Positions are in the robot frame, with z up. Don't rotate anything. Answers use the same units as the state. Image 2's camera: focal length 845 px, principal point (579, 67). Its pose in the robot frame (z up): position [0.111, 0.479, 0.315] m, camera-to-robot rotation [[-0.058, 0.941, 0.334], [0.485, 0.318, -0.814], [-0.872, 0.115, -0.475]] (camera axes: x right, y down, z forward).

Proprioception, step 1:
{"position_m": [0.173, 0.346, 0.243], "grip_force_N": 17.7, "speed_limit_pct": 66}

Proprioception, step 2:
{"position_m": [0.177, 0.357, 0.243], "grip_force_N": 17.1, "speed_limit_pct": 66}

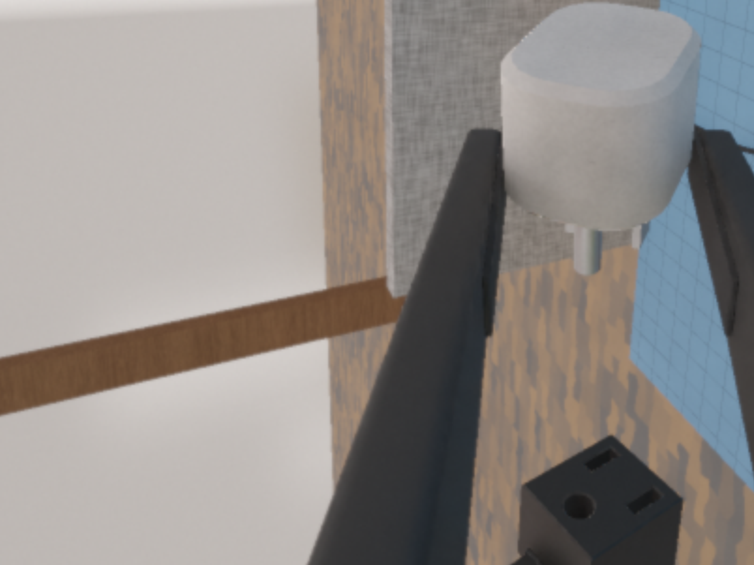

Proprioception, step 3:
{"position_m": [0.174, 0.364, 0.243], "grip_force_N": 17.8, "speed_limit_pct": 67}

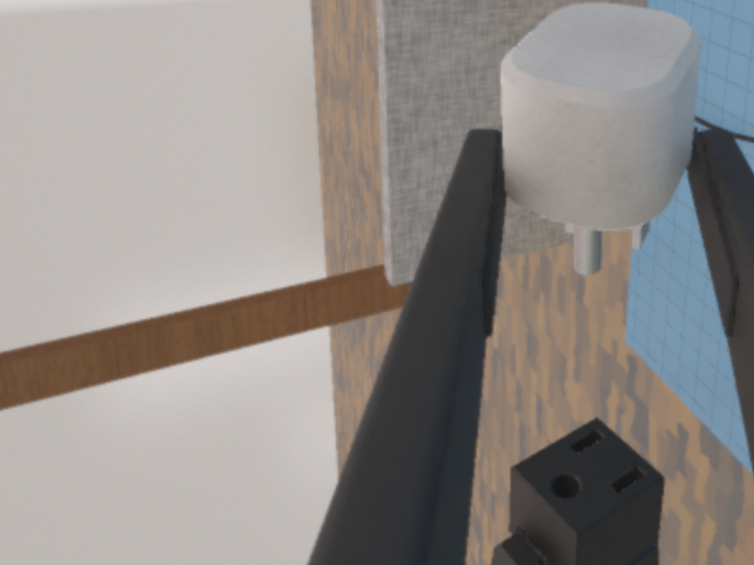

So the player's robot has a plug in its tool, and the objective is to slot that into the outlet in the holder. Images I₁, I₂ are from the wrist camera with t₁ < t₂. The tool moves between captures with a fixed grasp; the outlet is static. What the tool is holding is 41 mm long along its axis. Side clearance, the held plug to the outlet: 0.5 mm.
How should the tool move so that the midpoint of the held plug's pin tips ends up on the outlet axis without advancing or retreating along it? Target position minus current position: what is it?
[0.000, -0.001, -0.002]
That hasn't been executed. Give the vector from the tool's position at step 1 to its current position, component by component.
[0.001, 0.018, 0.000]
